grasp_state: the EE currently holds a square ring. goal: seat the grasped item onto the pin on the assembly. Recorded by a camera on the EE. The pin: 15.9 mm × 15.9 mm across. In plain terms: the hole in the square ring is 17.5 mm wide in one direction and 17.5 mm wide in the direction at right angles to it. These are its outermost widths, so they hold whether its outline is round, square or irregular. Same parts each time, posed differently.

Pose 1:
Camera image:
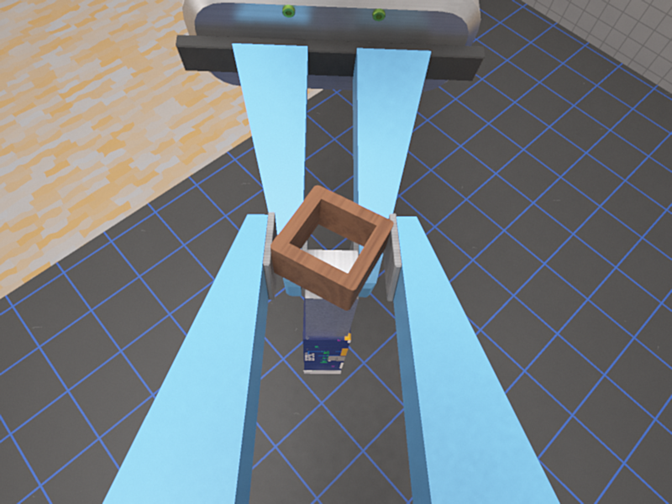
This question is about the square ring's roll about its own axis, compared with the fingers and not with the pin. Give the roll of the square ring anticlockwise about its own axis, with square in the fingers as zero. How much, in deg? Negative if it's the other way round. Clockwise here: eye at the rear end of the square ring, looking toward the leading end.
-28
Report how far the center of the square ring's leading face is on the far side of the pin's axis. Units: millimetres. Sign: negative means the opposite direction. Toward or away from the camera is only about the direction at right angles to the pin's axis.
1.7
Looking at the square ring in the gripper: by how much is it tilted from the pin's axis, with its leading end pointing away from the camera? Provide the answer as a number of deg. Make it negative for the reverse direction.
-7
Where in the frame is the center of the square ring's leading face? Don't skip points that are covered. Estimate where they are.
(329, 258)
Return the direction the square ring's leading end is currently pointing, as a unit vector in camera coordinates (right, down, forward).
[-0.09, 0.53, 0.84]
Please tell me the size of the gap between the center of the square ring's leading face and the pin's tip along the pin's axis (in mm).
7.5

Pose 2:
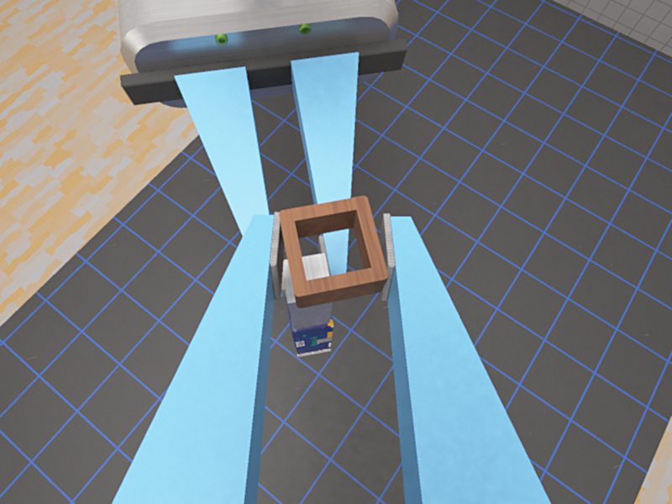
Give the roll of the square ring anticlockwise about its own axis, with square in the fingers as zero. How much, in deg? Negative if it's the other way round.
12
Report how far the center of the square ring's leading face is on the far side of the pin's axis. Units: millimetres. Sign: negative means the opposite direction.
-3.1
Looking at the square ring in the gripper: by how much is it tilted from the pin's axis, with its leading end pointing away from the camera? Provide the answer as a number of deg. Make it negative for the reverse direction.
0
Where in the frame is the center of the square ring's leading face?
(331, 260)
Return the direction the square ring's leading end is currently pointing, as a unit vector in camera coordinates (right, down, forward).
[-0.02, 0.37, 0.93]
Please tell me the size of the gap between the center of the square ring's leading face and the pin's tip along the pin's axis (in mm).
26.4

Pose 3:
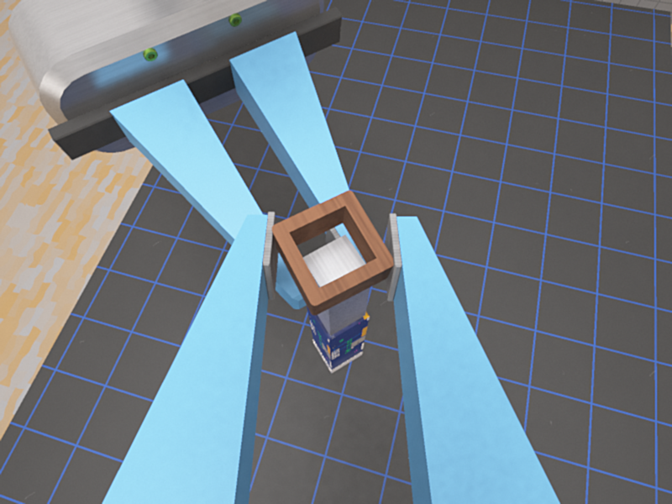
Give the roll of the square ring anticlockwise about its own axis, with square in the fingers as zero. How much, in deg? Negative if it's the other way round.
29
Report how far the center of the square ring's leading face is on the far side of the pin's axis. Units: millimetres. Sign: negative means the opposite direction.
-1.0
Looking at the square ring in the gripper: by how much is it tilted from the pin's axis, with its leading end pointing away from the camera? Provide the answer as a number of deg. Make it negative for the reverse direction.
5
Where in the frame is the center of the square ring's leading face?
(331, 260)
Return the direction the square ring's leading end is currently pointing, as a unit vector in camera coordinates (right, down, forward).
[-0.03, 0.34, 0.94]
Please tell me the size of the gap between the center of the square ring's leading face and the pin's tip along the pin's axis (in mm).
6.8

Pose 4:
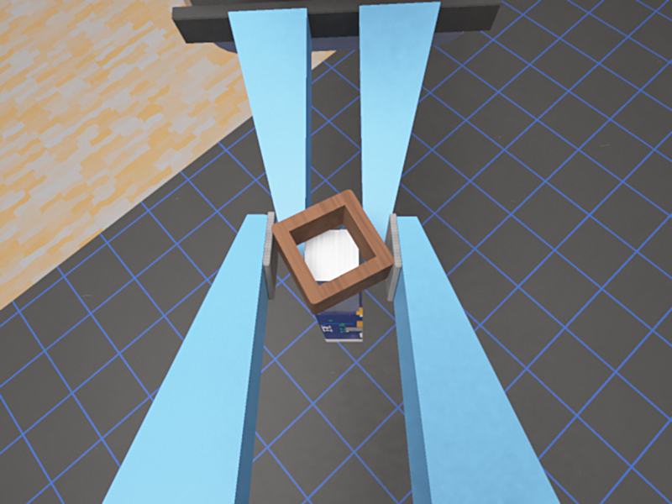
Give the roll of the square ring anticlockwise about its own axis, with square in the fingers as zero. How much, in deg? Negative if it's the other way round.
29
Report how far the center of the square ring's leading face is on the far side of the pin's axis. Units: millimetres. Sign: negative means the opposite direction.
-2.1
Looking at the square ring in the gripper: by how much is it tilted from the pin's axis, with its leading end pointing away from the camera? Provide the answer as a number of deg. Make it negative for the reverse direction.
-1
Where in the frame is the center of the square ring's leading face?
(331, 260)
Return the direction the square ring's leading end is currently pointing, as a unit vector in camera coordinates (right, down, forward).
[-0.02, 0.37, 0.93]
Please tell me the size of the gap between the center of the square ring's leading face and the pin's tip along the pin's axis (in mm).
1.3

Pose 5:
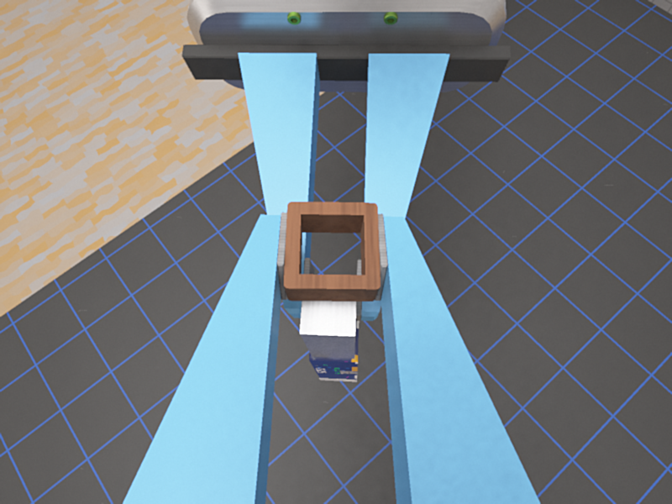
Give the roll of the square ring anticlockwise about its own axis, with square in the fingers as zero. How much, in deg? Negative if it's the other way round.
0
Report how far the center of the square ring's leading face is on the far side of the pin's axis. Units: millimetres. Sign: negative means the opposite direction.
12.9
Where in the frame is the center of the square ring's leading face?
(331, 260)
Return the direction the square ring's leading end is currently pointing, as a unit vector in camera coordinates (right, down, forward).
[-0.02, 0.37, 0.93]
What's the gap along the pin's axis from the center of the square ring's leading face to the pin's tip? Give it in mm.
Unclear from nearly end-on: about 0 to 15 mm. A look from the side would help.

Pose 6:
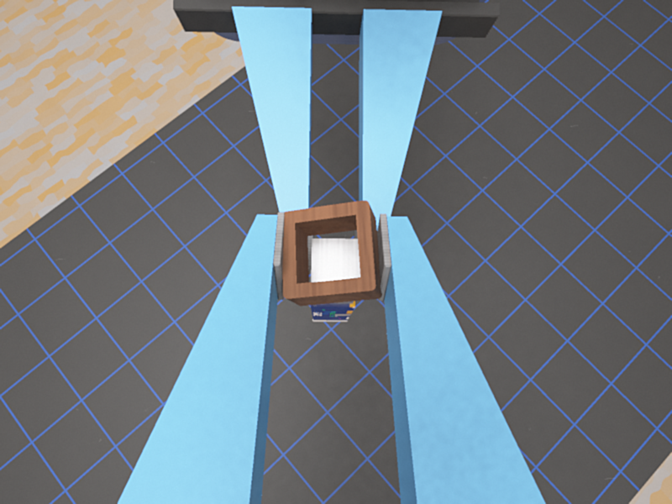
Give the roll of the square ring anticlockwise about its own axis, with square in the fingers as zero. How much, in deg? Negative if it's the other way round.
3
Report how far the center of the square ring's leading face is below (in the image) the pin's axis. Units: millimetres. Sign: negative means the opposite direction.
2.2
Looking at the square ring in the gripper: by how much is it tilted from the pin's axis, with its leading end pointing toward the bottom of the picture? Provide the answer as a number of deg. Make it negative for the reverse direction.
2
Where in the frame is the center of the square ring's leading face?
(336, 260)
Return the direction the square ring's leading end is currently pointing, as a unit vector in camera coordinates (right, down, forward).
[0.24, 0.27, 0.93]
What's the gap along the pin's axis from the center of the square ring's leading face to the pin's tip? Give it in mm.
Unclear from nearly end-on: about 7 to 23 mm. A look from the side would help.

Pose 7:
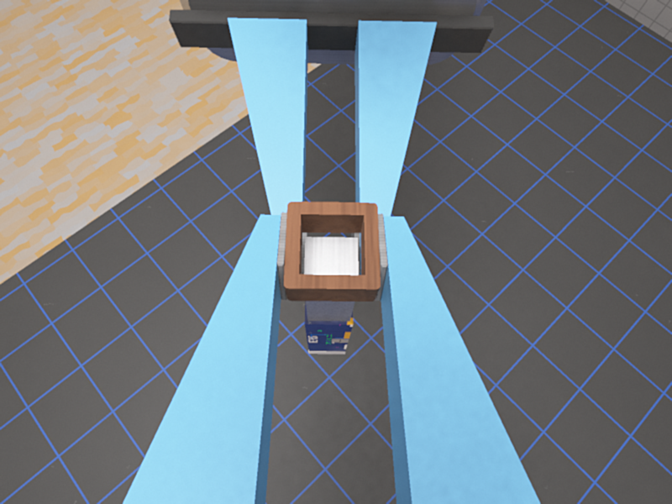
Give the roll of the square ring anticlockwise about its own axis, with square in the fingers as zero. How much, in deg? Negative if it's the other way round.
0
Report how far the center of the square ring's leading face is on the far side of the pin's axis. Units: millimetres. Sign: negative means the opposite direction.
0.0
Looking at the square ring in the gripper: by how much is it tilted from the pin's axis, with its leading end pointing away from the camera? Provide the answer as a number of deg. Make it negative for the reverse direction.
0
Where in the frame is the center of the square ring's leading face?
(331, 260)
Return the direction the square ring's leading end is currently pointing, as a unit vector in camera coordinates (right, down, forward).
[-0.02, 0.37, 0.93]
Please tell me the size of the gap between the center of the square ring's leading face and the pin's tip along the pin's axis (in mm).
1.6
